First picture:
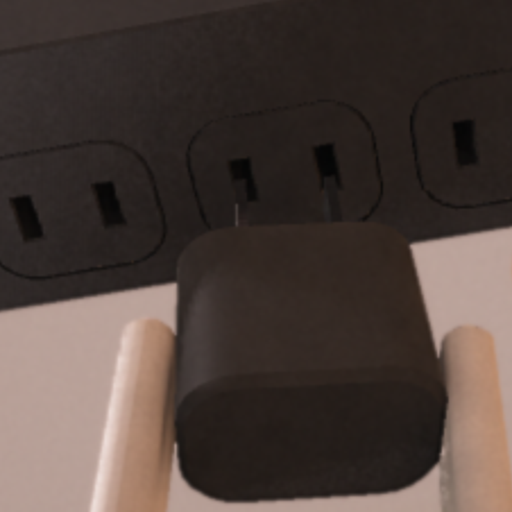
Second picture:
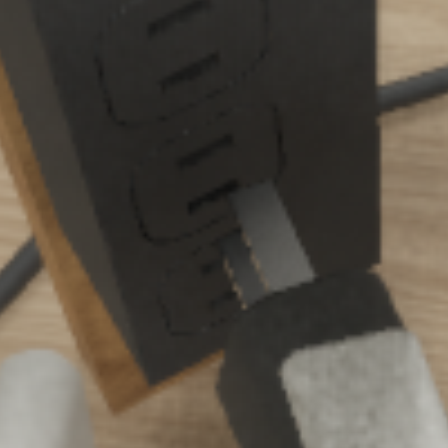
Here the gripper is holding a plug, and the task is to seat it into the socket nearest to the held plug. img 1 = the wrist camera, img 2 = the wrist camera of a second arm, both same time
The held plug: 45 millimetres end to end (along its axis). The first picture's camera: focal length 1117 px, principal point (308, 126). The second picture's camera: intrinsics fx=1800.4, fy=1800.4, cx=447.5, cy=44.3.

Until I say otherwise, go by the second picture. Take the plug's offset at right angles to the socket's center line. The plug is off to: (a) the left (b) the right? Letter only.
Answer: b

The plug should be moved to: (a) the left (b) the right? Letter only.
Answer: a

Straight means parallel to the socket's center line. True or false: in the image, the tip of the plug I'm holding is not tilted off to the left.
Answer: True

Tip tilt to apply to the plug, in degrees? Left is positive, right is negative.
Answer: +7.2°

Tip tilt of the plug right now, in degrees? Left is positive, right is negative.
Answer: -7.2°

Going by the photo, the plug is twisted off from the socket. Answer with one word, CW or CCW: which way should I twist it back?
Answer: CCW
